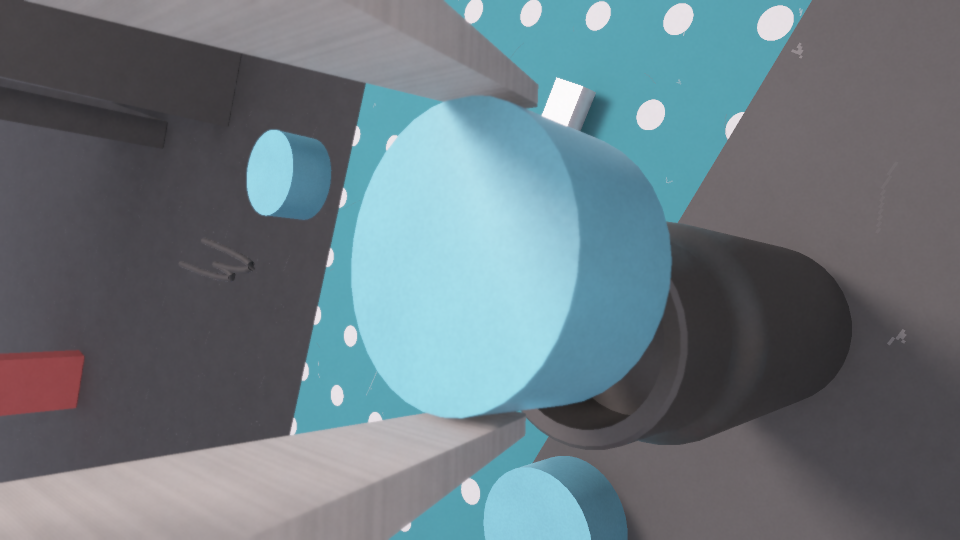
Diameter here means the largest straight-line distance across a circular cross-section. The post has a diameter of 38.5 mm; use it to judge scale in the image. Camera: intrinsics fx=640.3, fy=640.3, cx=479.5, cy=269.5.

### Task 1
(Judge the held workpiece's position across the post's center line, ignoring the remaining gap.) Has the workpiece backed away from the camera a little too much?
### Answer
No
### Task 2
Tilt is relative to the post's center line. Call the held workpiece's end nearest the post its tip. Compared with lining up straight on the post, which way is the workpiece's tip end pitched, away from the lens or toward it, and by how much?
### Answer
Toward the lens, 2°
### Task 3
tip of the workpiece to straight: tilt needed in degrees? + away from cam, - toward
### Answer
+2°
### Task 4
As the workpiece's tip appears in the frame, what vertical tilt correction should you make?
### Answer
Tip tilted up
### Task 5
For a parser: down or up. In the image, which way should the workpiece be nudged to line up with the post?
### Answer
down
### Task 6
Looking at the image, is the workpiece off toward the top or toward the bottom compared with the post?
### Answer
It's off toward the top of the image.
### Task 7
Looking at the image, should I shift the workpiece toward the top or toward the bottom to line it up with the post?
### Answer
Shift it toward the bottom of the image.
